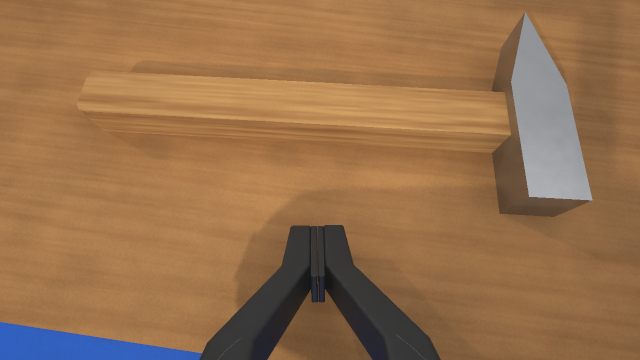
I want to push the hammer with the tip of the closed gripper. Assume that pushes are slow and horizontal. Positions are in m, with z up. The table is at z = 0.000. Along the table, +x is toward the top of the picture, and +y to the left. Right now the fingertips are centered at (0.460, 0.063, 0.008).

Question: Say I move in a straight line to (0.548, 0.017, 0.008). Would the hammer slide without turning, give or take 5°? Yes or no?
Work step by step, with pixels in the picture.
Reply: The push goes from (317, 238) to (411, 58).
In the picture, it goes mostly up.
The center of mass is at (500, 125). Projected to the push's height, it's at (496, 129).
The push's line passes left of the center of mass.
Pushing up, left of the center of mass, turns it clockwise.
Answer: No

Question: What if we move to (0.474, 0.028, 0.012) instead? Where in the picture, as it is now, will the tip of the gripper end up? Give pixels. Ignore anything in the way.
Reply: (403, 203)
